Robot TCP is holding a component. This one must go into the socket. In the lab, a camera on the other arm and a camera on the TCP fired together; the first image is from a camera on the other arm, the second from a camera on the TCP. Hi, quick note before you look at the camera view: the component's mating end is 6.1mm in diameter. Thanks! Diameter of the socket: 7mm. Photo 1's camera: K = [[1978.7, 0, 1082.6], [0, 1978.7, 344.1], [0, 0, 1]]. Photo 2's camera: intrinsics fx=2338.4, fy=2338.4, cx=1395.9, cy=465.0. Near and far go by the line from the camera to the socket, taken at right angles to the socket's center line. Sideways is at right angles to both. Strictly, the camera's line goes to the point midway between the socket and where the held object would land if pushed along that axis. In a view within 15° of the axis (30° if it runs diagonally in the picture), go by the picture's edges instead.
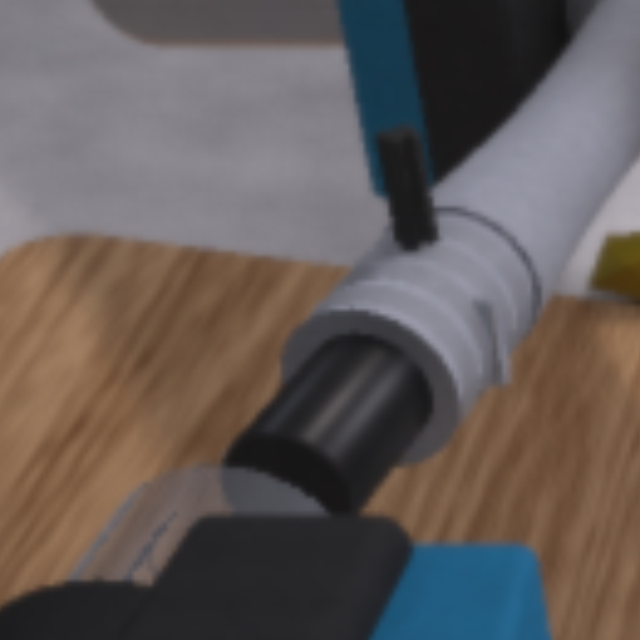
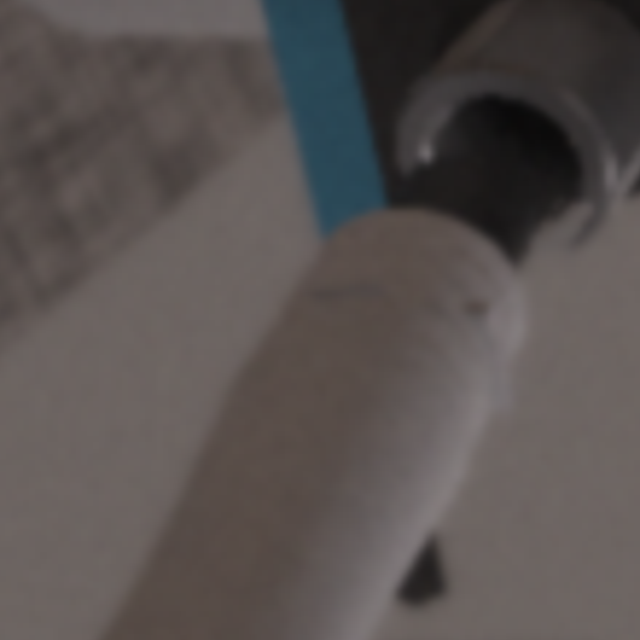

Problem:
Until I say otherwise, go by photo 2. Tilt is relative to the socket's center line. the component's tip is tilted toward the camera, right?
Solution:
no
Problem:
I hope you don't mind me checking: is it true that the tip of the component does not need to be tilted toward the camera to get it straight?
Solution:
No
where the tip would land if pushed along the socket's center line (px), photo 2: [504, 166]
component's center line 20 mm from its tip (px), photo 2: [344, 440]
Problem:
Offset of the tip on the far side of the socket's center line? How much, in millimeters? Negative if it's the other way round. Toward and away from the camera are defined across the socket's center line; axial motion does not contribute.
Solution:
0.0
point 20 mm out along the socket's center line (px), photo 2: [336, 374]
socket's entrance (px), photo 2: [503, 165]
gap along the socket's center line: 5.1 mm
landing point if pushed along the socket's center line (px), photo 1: [241, 563]
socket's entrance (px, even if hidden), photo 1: [242, 564]
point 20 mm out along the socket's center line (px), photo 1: [389, 324]
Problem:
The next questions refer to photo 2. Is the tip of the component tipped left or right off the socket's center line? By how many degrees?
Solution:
5° left
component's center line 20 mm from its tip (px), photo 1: [462, 277]
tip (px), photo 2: [466, 214]
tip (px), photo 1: [285, 492]
